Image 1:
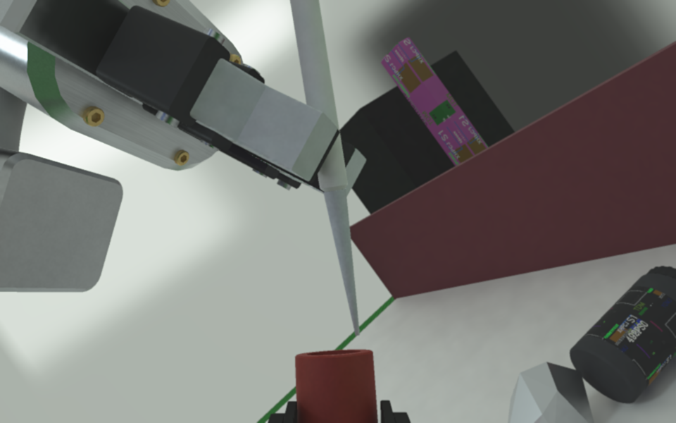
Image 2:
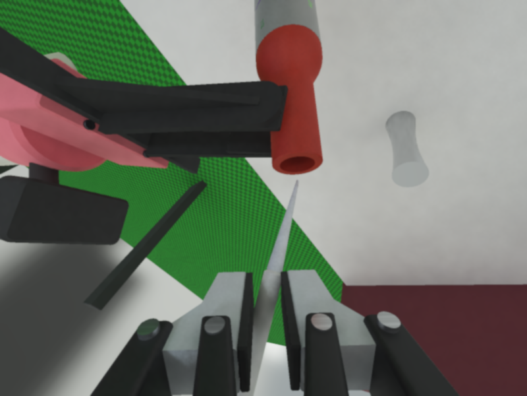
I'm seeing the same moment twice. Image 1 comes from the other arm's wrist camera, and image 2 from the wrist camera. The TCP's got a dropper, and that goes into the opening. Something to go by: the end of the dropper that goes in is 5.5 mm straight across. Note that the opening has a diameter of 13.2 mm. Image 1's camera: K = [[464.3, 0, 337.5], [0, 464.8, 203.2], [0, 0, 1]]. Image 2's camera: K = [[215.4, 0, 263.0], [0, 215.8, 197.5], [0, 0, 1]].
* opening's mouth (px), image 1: x=333, y=352
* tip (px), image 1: x=357, y=334
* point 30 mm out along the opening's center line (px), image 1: x=327, y=230
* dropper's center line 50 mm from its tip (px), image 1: x=324, y=129
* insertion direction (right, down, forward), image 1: [0.06, 0.97, -0.24]
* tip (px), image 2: x=297, y=180
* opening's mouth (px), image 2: x=297, y=164
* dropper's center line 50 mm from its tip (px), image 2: x=262, y=315
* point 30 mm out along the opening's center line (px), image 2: x=304, y=246
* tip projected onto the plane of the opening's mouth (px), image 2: x=297, y=171
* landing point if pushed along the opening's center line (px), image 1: x=358, y=351
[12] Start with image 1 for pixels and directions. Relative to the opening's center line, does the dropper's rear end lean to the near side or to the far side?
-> near side
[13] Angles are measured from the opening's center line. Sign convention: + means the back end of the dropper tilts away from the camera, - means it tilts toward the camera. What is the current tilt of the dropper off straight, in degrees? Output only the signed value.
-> -17
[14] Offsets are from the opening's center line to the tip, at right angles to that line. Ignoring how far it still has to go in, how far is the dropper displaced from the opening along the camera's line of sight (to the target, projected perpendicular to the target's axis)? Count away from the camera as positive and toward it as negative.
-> -1.2 mm
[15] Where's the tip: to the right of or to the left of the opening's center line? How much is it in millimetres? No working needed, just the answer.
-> right, 6.0 mm
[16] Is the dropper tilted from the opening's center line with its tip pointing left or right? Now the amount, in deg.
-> right, 6°
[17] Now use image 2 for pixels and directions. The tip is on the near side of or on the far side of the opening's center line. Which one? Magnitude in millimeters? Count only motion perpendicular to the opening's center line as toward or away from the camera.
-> far side, 6.1 mm
